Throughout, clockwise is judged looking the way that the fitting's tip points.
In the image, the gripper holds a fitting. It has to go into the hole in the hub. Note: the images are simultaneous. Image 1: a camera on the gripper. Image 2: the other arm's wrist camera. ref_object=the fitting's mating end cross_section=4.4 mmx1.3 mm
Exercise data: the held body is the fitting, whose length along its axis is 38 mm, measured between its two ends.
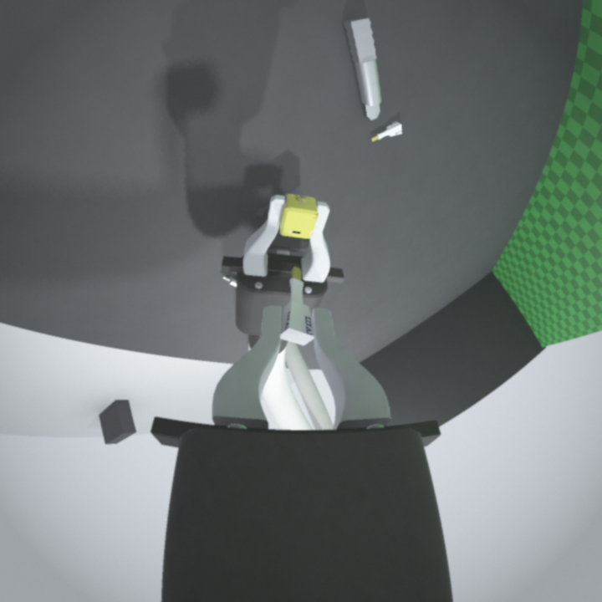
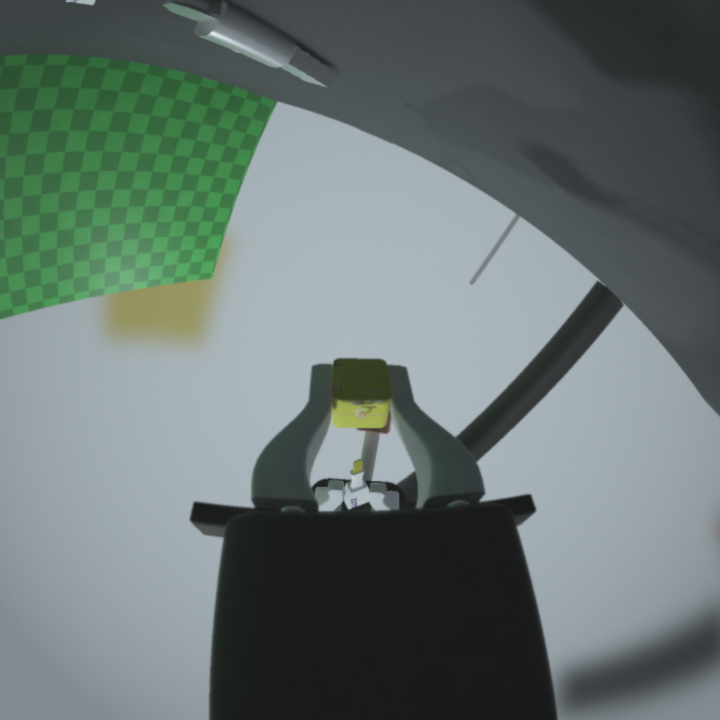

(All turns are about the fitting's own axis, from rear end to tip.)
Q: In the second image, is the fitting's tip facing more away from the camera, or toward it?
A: Toward

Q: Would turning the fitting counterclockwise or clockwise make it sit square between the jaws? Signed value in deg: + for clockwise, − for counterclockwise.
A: -27

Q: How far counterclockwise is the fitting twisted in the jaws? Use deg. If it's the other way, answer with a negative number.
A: -27
